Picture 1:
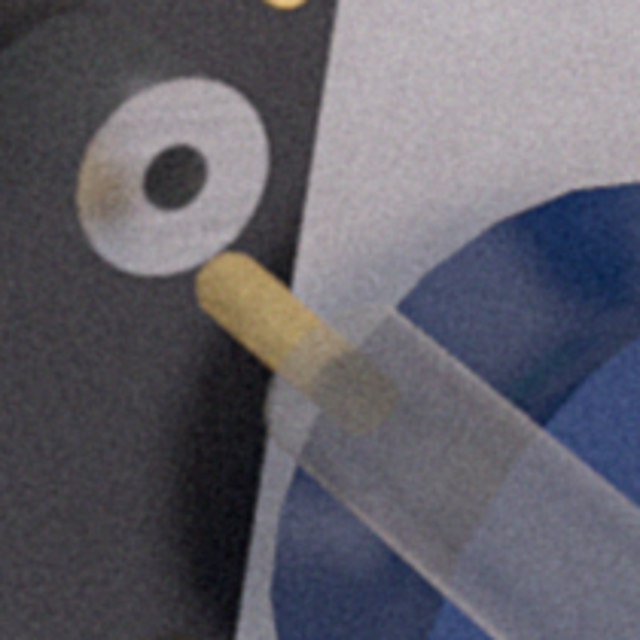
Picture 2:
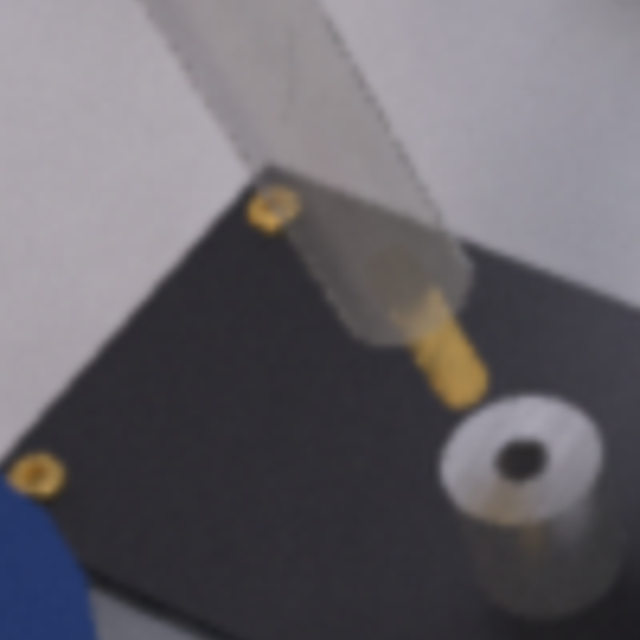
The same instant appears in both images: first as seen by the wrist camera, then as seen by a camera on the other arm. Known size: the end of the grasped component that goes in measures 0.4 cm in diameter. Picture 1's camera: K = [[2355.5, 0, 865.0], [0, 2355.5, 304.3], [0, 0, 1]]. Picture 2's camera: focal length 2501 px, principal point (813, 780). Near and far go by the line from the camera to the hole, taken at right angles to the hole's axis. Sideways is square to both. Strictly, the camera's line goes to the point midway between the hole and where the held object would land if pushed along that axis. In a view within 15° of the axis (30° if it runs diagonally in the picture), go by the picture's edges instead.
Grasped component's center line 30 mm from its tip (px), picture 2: (299, 114)
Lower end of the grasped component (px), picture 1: (218, 276)
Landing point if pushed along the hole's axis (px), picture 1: (165, 237)
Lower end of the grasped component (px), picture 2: (466, 390)
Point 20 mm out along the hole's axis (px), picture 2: (470, 285)
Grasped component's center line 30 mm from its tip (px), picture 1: (548, 557)
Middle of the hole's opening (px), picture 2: (521, 459)

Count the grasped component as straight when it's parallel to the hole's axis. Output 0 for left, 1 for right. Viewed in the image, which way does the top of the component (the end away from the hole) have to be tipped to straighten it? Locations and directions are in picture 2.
1

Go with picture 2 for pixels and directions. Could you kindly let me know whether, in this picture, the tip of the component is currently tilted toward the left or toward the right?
The tip is tilted toward the right.
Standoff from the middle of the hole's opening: 6.2 mm
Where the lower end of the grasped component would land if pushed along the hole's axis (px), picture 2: (482, 441)
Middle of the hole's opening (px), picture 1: (175, 178)
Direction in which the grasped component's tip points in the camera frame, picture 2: [0.26, 0.49, 0.83]

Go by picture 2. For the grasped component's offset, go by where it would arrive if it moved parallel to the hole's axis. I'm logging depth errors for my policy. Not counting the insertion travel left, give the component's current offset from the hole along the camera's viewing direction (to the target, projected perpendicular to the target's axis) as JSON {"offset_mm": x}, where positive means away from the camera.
{"offset_mm": 2.9}
